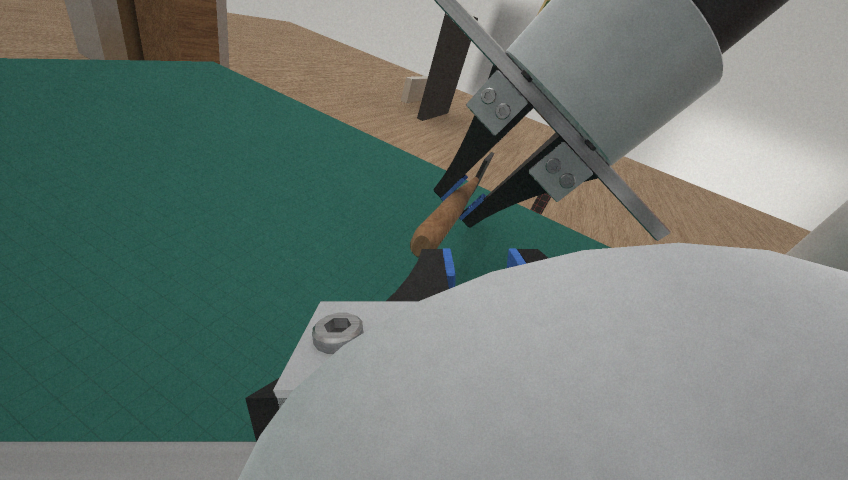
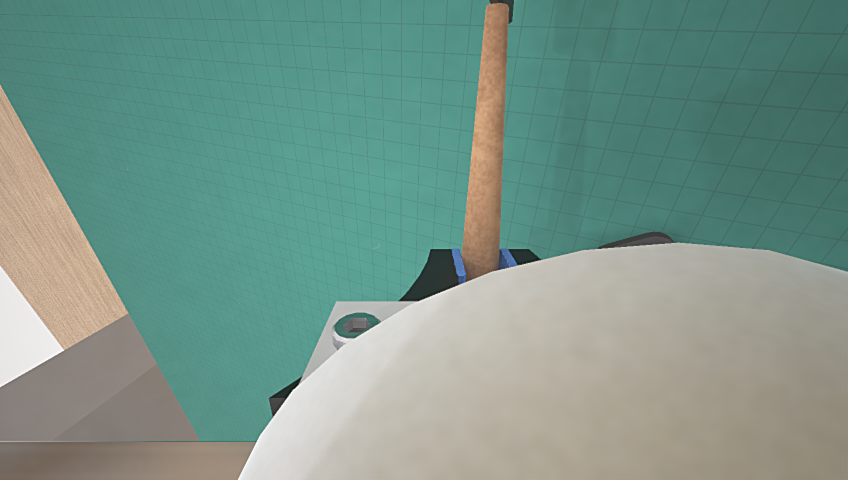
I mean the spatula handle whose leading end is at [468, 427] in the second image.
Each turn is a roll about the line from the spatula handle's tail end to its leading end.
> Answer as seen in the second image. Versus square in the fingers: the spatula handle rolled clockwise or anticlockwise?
clockwise
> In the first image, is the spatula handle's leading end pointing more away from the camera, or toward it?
toward
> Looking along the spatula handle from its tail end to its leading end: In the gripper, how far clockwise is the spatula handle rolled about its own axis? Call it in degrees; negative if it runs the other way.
20
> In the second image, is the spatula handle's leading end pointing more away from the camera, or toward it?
away
